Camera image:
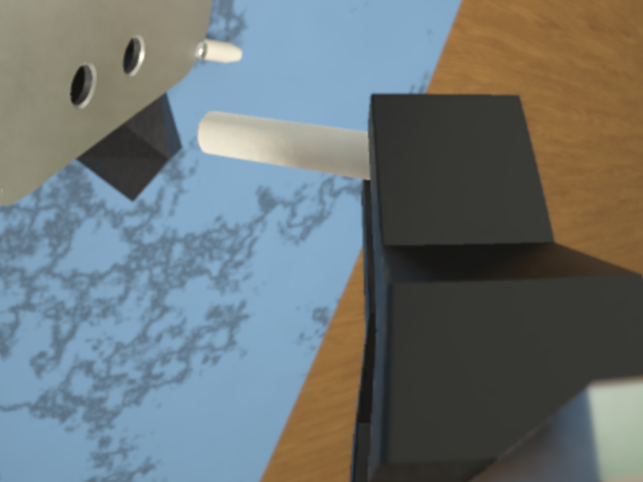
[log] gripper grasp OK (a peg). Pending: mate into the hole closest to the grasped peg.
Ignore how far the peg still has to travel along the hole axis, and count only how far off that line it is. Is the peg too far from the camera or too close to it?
Too far from the camera, by 3 mm.
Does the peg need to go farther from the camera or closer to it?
Closer to the camera, by 3 mm.
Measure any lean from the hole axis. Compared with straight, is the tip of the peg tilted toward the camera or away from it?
The tip is tilted 14° away from the camera.
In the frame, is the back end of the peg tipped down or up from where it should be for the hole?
up
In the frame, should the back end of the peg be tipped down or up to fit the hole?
down
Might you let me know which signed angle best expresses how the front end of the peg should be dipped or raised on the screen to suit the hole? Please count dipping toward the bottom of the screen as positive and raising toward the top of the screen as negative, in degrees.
-6°
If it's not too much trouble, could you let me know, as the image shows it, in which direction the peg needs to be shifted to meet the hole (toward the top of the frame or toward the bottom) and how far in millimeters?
Toward the top of the frame, 2 mm
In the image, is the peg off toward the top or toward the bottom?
Bottom
